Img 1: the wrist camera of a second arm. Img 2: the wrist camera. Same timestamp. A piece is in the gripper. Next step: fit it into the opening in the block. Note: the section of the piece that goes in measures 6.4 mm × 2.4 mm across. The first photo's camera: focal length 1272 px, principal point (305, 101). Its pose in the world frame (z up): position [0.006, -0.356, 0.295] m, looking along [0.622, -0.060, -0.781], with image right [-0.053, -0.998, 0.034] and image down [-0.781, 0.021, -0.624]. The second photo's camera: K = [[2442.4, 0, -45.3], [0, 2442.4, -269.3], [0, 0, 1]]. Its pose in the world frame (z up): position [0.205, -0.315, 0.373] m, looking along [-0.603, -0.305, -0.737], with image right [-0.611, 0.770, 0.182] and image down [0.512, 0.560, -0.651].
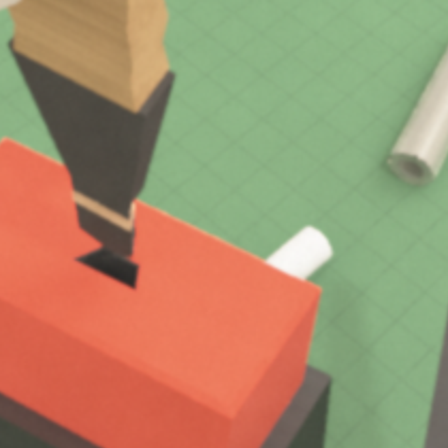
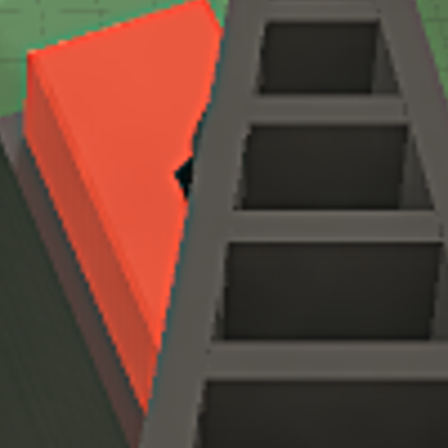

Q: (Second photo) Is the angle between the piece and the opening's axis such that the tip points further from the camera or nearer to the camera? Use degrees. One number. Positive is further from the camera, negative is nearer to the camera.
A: -13.8
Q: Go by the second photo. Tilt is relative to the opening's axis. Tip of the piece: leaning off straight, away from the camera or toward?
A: Toward
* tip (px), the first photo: (113, 246)
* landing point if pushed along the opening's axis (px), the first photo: (113, 264)
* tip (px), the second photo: (201, 174)
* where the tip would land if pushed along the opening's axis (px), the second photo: (198, 188)
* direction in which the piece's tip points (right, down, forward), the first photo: [-0.08, 0.52, 0.85]
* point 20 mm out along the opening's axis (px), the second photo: (217, 82)
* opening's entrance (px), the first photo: (112, 265)
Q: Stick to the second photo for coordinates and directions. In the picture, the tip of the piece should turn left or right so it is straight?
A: right
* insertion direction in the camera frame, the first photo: [-0.12, 0.74, 0.66]
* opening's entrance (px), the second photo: (199, 188)
